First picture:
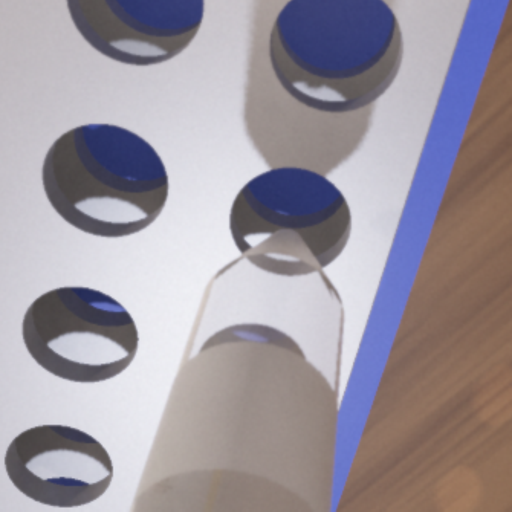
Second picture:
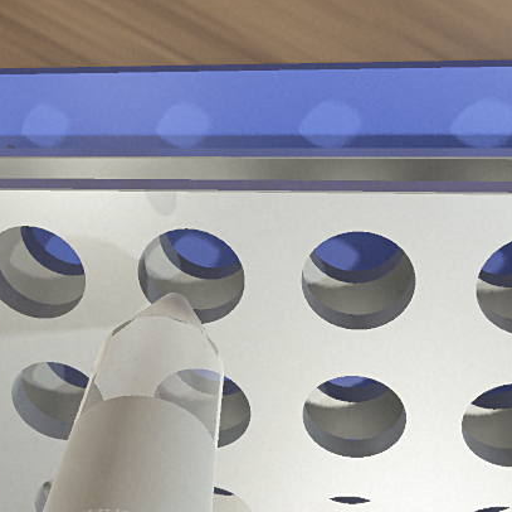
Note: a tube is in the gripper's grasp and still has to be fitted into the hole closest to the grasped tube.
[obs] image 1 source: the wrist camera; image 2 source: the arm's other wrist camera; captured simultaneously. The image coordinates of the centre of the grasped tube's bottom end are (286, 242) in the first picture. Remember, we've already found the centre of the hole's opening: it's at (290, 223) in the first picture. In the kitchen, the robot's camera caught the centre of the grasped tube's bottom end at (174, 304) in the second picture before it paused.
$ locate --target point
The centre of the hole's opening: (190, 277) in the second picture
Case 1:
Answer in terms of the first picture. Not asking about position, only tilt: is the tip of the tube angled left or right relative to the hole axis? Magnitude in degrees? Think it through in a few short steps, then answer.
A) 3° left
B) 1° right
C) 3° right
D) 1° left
Tip at (286, 242)
50 mm back along its center line: (251, 416)
If it were straight, that would be at (270, 399)
The difference has a component of 16.6 px left
At about 6.39 px/mm, that's 16.6 / 6.39 = 2.6 mm
Its tail end leans asin(2.6 / 50) = 3° that way, so its tip points right
So: C
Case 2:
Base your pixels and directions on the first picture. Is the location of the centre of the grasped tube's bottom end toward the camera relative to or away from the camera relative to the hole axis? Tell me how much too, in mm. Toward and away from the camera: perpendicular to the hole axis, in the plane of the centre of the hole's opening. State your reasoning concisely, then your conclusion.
The first picture: tip at (286, 242), hole at (290, 223)
The second picture: tip at (174, 304), hole at (190, 277)
Let g be the gap along the axis, d the offset away from the first picture's camera, and s the offset to the right in the first picture
s ≈ -0.4 mm
In the first picture it looks 4.1 mm out along the axis: 0.47 g + 0.88 d = 4.1
In the second picture it looks 7.4 mm out along the axis: 0.52 g - 0.43 d - 0.74 s = 7.4
Solving: g = 12.1 mm, d = -1.8 mm
So: toward, 1.8 mm
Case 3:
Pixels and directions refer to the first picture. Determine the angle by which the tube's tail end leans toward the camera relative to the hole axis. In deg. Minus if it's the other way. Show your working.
Tip at (286, 242)
50 mm back along its center line: (251, 416)
If it were straight, that would be at (270, 399)
The difference has a component of 19.8 px away from the camera
At about 5.11 px/mm, that's 19.8 / 5.11 = 3.9 mm
Its tail end leans asin(3.9 / 50) = 4° that way, so its tip points toward the camera
So: -4
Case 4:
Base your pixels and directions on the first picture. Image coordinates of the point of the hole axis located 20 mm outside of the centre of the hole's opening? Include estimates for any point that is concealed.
(285, 269)
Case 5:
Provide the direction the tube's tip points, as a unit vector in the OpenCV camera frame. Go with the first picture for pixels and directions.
[0.05, -0.44, 0.90]
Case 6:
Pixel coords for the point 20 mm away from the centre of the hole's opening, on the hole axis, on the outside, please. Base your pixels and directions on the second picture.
(174, 320)
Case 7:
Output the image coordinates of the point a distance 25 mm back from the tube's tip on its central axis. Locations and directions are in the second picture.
(160, 371)
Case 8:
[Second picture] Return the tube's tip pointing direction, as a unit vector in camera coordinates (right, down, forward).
[0.05, -0.44, 0.90]
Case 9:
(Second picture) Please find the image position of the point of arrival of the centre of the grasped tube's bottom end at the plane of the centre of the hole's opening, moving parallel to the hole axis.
(184, 279)
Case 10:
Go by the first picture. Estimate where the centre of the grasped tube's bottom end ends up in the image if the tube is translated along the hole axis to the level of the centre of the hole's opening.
(289, 216)
